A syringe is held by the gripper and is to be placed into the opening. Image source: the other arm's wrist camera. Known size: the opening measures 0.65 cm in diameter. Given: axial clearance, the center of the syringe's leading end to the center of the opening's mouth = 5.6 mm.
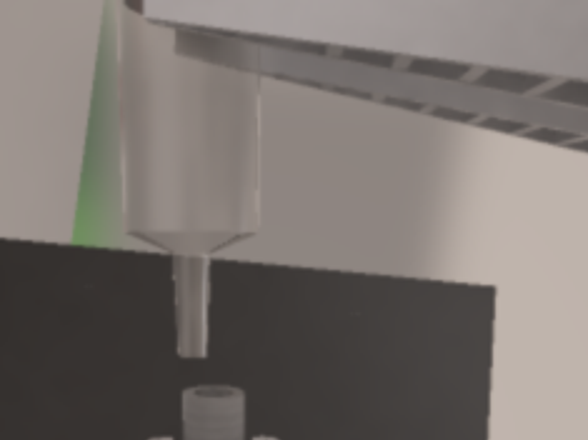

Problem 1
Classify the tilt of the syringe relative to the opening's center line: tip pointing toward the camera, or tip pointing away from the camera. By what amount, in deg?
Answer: toward, 3°
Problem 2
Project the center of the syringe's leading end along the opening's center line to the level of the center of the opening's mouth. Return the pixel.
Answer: (193,390)
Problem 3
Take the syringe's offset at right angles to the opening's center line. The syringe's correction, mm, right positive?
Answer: 3 mm
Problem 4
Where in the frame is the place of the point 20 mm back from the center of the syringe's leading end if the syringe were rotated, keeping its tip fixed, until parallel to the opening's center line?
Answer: (190,221)
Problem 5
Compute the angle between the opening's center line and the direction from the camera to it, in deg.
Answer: 77°
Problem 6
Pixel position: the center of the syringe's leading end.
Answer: (192,355)
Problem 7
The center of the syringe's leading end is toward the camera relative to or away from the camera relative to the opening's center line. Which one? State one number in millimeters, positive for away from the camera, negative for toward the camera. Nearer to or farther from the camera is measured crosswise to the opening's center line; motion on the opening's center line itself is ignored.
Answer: 1
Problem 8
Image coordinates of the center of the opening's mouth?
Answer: (213,392)
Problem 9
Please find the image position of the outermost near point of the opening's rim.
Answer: (214,397)
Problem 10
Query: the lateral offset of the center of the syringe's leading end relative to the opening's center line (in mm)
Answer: 4 mm
